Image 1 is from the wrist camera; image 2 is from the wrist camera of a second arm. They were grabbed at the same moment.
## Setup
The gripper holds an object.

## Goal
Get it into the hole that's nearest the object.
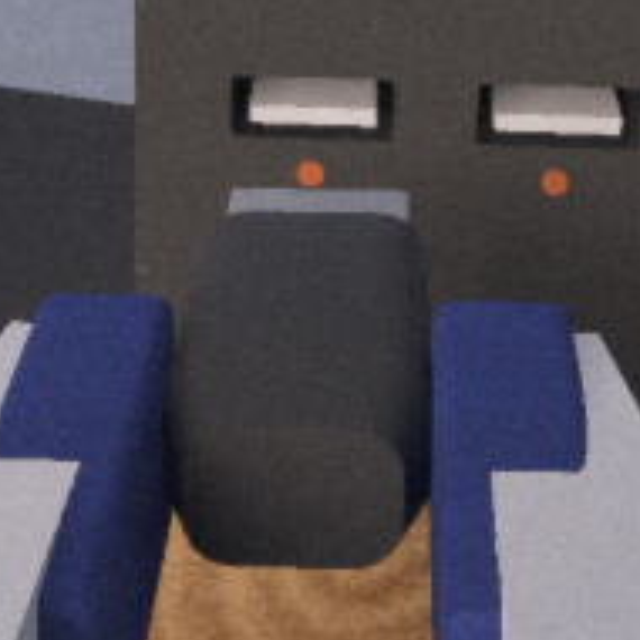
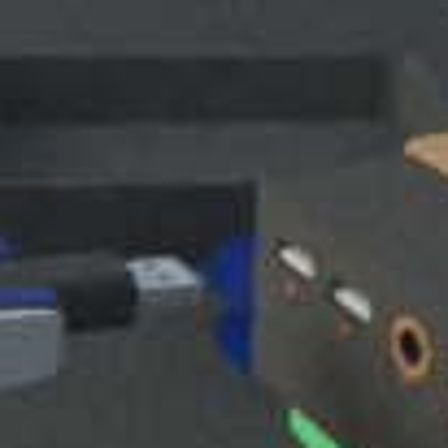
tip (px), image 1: (320,220)
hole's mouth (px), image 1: (313,108)
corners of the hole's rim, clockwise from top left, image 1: (231,74), (396,80), (393,141), (230,136)
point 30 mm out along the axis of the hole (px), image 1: (304,278)
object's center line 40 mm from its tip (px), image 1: (293,481)
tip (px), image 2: (186,281)
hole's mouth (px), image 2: (293,260)
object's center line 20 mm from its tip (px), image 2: (77,293)
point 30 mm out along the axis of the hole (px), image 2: (139,290)
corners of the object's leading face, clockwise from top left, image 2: (172,257), (203,282), (201,306), (171,281)
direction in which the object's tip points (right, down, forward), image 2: [0.88, -0.16, 0.45]
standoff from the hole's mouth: 21.5 mm
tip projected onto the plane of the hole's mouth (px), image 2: (295,260)
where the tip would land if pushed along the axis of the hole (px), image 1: (325,104)
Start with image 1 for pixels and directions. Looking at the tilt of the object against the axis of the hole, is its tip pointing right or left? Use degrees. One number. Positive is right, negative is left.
1
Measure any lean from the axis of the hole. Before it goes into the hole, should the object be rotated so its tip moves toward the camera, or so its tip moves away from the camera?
It should be rotated so its tip moves toward the camera.
